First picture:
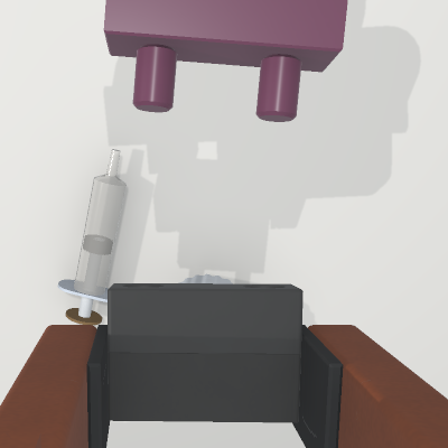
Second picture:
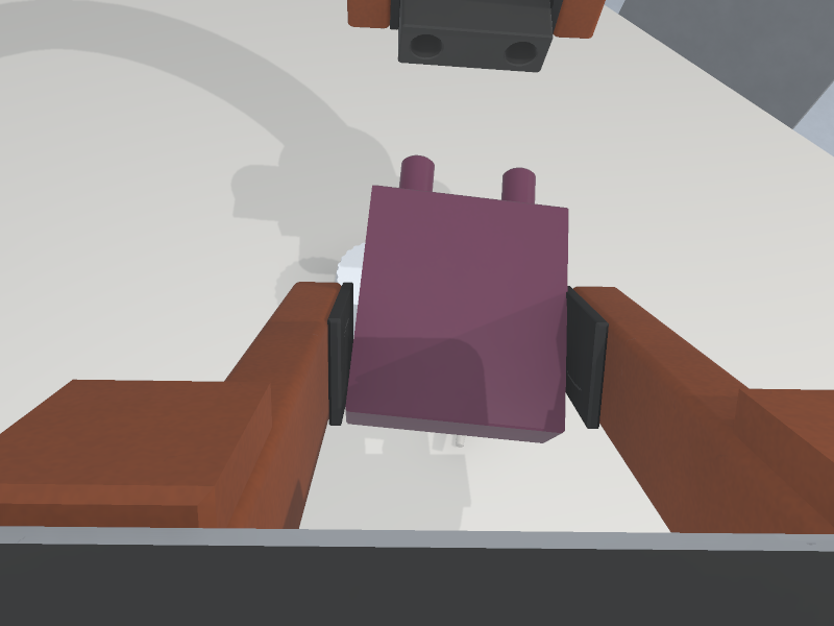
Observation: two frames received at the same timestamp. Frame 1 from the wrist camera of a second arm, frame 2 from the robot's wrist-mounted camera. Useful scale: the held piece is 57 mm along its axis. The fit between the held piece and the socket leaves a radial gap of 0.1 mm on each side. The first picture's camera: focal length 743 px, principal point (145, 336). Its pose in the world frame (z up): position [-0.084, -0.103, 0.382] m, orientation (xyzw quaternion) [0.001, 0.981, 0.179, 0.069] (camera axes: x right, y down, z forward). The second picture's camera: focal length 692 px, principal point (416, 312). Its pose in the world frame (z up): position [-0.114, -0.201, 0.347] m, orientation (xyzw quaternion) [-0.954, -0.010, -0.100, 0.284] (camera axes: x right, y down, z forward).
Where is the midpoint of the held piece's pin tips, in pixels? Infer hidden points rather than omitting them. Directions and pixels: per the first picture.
(214, 113)
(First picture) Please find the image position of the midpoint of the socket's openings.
(203, 286)
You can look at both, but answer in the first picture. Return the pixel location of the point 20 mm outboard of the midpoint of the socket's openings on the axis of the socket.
(205, 174)
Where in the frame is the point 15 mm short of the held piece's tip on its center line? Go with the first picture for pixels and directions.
(221, 27)
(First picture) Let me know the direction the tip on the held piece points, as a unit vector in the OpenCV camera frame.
[-0.08, 0.99, 0.10]
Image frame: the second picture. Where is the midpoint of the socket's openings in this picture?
(473, 50)
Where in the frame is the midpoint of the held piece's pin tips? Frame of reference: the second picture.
(468, 168)
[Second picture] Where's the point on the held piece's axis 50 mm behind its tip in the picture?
(453, 394)
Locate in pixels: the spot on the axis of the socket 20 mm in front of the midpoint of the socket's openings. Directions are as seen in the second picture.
(476, 122)
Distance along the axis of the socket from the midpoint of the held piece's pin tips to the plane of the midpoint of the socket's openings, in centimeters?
3.08 cm
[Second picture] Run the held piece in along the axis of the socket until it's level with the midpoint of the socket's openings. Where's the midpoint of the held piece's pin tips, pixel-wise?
(466, 55)
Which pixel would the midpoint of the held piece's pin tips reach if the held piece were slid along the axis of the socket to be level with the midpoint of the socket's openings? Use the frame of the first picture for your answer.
(211, 285)
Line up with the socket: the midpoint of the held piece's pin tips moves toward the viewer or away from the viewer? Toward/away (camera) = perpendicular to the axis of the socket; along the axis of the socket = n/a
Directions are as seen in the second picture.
Toward
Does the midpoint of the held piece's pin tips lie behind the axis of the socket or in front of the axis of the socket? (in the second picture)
Behind
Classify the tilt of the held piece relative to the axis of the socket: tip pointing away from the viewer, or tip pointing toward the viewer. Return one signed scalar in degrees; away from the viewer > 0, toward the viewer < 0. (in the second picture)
-2
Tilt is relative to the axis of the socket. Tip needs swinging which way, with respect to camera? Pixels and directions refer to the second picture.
Away from the camera.
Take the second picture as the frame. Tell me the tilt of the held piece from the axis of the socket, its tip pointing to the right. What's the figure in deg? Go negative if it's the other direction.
5
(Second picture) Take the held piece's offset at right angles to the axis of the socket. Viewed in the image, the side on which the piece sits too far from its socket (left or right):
Left
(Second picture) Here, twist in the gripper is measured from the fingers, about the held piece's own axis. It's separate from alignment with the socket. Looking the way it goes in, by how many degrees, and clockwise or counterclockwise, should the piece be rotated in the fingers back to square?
It should be rotated 4° counterclockwise back to square.
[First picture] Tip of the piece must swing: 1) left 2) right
2
